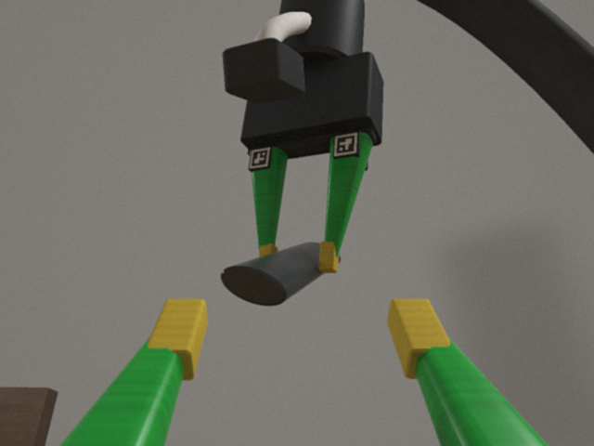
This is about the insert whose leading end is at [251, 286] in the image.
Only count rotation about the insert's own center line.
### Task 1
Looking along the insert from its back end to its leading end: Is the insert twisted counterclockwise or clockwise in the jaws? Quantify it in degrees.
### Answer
Counterclockwise, 20.5°
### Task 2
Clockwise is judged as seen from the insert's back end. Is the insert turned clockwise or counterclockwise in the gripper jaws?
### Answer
Counterclockwise
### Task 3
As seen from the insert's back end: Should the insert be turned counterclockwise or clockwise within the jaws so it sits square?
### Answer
Clockwise
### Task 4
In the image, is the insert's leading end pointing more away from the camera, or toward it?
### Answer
Toward
